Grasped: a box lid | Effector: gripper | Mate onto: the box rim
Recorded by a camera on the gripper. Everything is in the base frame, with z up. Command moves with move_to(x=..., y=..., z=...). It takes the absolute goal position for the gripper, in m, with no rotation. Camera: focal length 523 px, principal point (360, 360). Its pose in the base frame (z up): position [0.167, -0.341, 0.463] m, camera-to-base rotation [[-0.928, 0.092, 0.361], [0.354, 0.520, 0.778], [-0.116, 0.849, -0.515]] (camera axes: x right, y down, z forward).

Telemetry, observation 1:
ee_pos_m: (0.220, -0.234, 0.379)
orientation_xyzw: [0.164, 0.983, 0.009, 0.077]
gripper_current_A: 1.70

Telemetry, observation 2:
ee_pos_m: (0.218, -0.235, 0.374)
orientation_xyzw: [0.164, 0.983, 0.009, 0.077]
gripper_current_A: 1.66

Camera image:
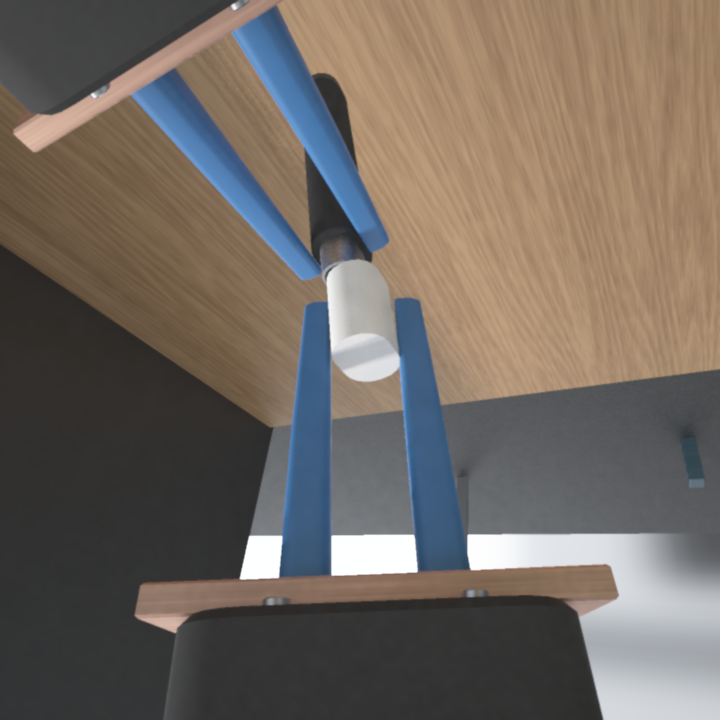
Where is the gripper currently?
(0.218, -0.235, 0.374)
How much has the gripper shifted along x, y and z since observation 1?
(-0.002, -0.001, -0.005)
